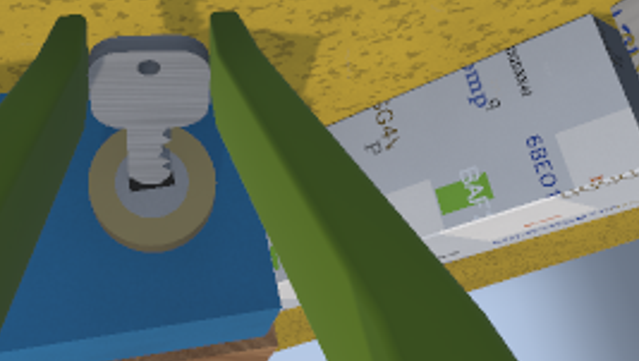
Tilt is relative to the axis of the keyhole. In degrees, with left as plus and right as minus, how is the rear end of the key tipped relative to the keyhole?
-2.4°

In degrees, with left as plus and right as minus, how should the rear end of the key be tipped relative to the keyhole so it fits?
+2.4°

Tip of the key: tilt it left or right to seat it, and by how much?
Right by 2.4°

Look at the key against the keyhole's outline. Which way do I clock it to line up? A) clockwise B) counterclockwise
B

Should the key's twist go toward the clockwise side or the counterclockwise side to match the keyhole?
counterclockwise

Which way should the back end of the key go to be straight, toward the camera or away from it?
Toward the camera, by 16.8°.
